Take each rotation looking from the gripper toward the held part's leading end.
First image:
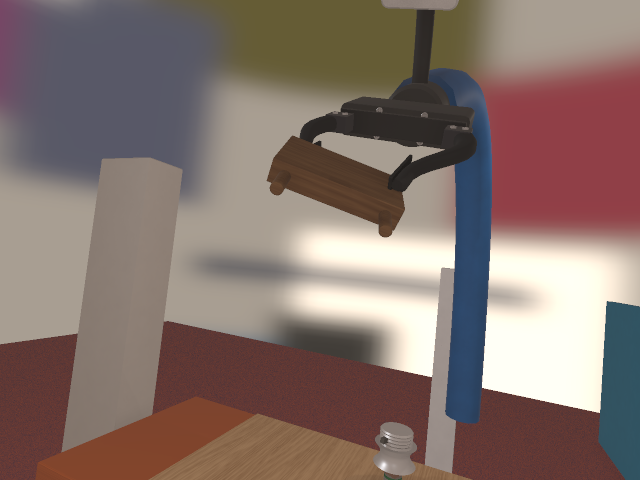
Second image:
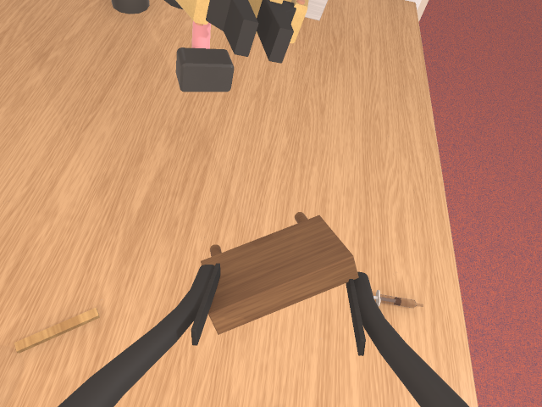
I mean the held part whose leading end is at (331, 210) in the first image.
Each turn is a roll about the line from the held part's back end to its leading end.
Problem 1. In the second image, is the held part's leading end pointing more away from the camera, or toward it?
Away

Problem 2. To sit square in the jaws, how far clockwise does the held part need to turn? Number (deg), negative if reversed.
17.9
